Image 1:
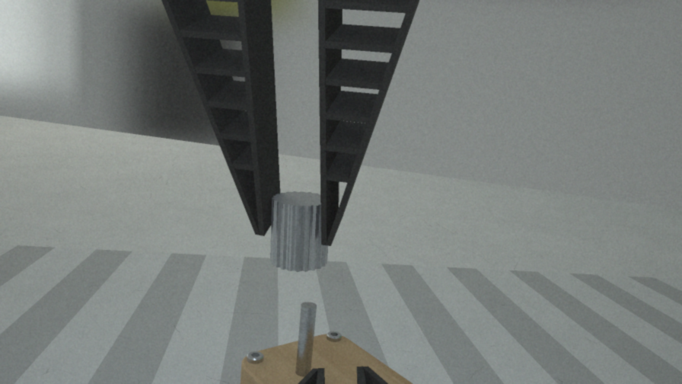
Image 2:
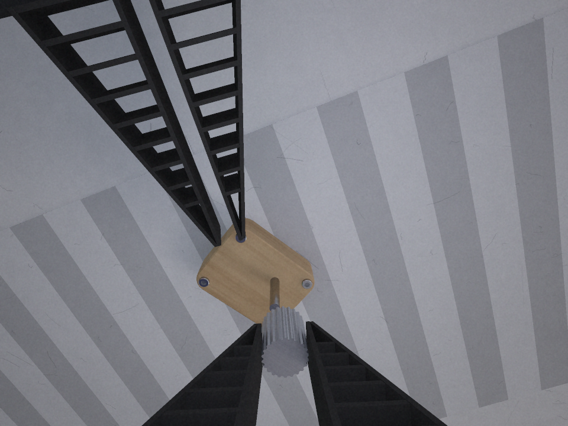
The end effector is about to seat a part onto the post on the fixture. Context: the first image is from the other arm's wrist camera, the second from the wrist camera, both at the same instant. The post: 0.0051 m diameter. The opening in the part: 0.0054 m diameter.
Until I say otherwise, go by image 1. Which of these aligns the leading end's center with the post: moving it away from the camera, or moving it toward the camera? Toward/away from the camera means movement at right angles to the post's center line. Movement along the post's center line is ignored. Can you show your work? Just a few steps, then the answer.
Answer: Image 1: leading end at (298, 260), post at (308, 305)
Image 2: leading end at (282, 324), post at (274, 308)
Let g be the gap along the axis, d the offset away from image 1's camera, and s the offset to the right in image 1
s ≈ -4.4 mm
In image 1 it looks 13.4 mm out along the axis: 0.92 g + 0.4 d + 0.01 s = 13.4
In image 2 it looks 6.7 mm out along the axis: 0.6 g + 0.77 d + 0.23 s = 6.7
Solving: g = 15.5 mm, d = -2.1 mm
Answer: away

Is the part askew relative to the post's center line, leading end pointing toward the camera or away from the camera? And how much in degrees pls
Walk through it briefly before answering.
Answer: If it were straight, the part would be seen about 71° from end-on
It's seen about 69° from end-on
Its rear end leans 71 - 69 = 2° toward the camera, so its leading end points away from the camera
Answer: away, 2°

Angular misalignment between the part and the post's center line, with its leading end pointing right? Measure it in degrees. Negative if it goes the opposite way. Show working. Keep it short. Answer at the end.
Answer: Leading end at (298, 260)
20 mm back along its center line: (301, 199)
If it were straight, that would be at (304, 199)
The difference has a component of 2.4 px left
At about 3.25 px/mm, that's 2.4 / 3.25 = 0.7 mm
Its rear end leans asin(0.7 / 20) = 2° that way, so its leading end points right
Answer: 2
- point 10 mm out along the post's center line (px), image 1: (311, 276)
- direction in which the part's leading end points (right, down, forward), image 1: [-0.06, 0.97, 0.23]
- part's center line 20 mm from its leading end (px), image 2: (285, 357)
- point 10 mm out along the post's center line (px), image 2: (274, 322)
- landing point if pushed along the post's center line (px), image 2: (282, 302)
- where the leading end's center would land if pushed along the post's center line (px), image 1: (295, 306)
